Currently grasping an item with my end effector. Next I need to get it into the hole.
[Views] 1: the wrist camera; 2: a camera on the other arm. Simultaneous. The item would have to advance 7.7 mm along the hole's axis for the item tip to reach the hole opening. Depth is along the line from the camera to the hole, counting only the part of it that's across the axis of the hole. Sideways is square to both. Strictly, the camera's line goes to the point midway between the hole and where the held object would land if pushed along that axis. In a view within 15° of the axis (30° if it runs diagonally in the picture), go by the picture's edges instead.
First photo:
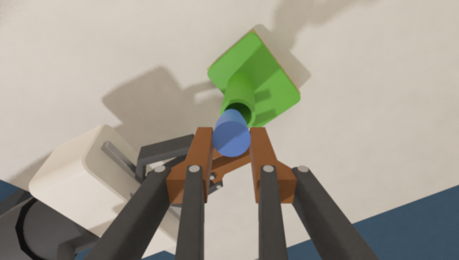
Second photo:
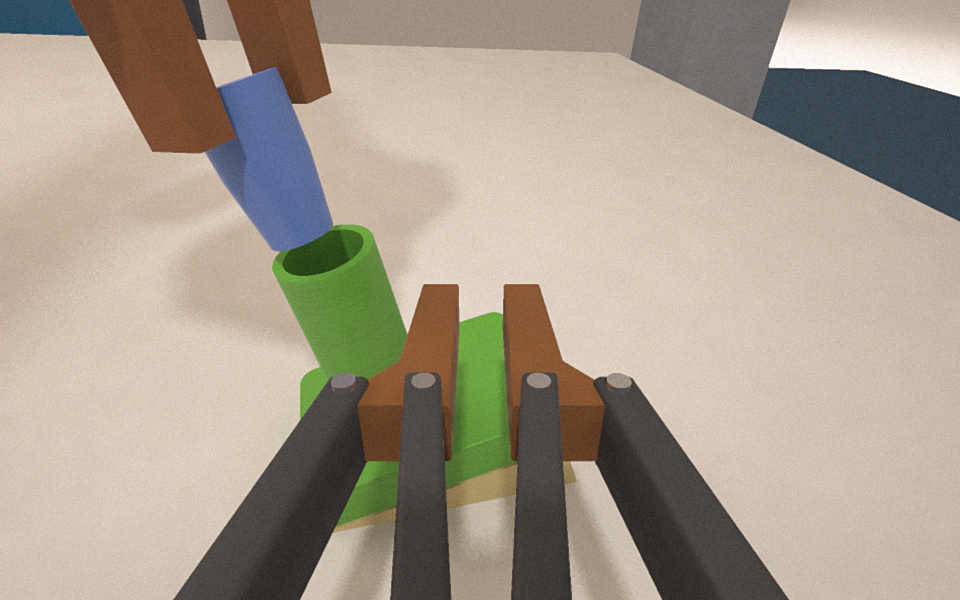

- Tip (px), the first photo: (231, 120)
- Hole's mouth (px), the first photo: (237, 115)
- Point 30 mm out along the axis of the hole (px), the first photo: (235, 135)
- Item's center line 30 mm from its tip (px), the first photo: (231, 134)
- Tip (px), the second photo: (302, 234)
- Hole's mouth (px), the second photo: (323, 251)
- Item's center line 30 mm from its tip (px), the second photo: (242, 116)
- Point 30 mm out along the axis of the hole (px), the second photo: (278, 143)
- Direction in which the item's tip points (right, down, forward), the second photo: [0.29, 0.83, 0.47]
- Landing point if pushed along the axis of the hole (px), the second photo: (313, 260)
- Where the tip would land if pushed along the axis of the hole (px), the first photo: (232, 115)
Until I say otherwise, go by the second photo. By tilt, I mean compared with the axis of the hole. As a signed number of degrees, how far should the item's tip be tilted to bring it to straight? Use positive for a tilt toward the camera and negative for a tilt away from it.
-9°
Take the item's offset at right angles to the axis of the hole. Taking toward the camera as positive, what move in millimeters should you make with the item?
-3 mm
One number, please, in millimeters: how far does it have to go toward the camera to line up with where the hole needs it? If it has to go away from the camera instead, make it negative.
-3 mm
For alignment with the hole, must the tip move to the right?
Yes
